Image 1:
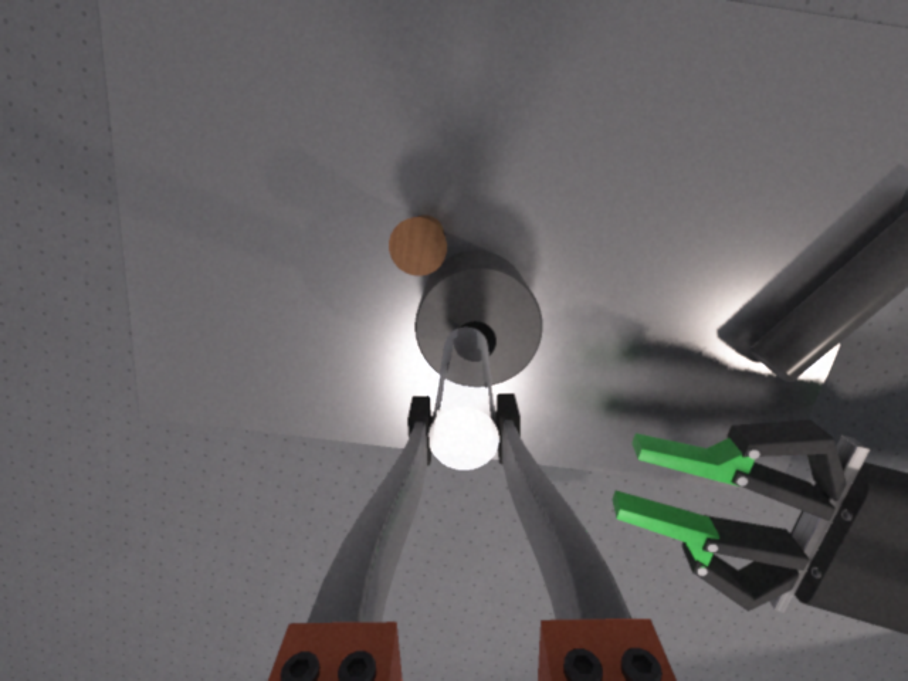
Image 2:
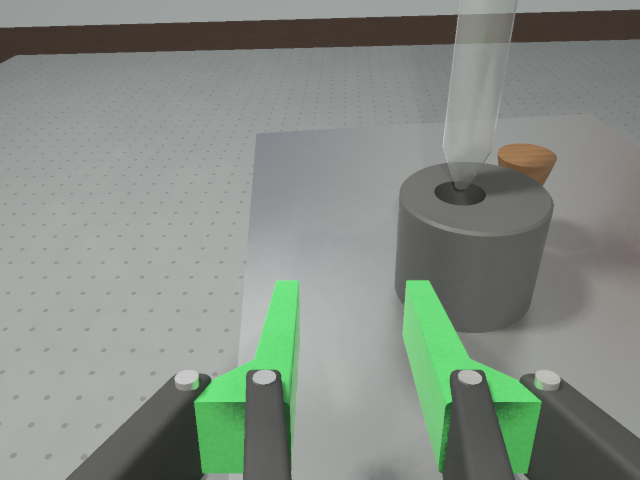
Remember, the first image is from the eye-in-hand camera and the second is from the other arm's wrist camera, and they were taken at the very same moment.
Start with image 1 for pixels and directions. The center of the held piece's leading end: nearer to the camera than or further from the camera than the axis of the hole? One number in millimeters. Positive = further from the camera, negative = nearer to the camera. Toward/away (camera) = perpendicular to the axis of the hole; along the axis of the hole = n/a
-3.1
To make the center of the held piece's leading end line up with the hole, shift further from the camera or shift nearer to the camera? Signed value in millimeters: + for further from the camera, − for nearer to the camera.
3.1
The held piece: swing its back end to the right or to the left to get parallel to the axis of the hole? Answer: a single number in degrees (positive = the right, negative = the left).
1
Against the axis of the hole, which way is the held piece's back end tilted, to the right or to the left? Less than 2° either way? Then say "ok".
ok
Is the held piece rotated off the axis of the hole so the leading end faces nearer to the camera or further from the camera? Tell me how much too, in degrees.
further, 2°
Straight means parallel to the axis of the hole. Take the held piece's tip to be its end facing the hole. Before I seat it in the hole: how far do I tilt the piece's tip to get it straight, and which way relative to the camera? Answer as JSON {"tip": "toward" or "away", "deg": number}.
{"tip": "toward", "deg": 2}
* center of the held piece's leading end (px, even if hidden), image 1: (466, 336)
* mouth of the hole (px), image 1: (475, 341)
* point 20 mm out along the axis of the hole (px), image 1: (476, 355)
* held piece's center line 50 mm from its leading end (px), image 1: (465, 372)
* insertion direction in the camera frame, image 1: [0.01, -0.33, 0.95]
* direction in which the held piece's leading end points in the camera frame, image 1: [0.03, -0.30, 0.95]
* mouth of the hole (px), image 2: (459, 192)
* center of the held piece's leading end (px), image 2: (461, 187)
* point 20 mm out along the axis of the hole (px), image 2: (465, 151)
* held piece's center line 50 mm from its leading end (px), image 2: (477, 75)
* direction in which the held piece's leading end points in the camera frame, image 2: [0.01, 0.85, 0.53]
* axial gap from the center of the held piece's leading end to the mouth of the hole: 0.2 mm
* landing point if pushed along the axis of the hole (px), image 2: (461, 187)
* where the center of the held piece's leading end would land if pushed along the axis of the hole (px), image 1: (466, 336)
